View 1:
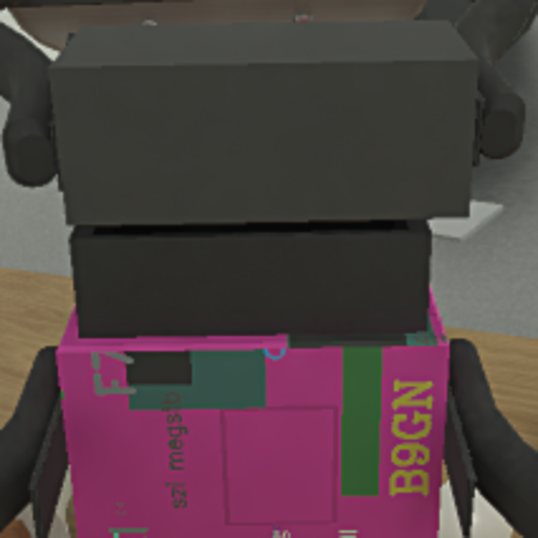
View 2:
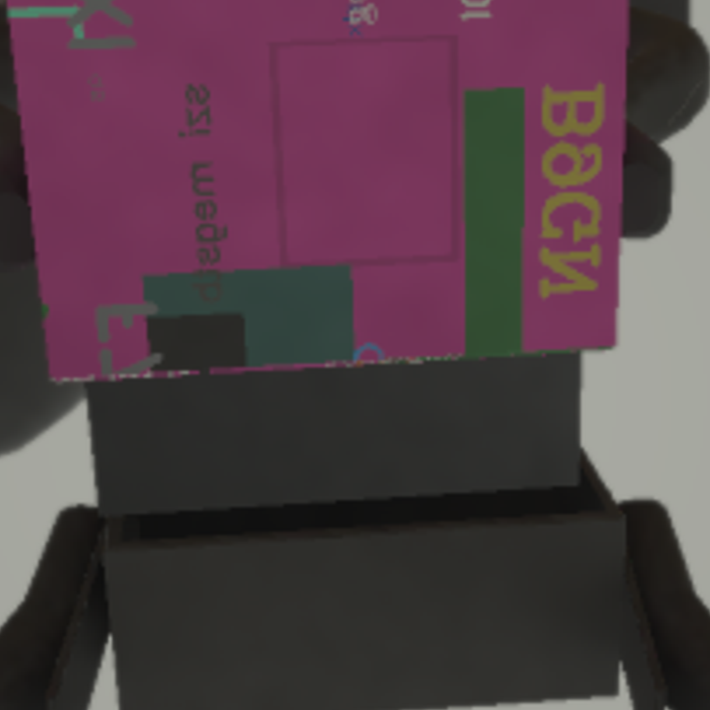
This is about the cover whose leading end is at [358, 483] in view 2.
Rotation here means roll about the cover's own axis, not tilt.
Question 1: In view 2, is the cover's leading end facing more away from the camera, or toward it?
Toward

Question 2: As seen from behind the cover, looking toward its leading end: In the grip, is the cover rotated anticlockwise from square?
No
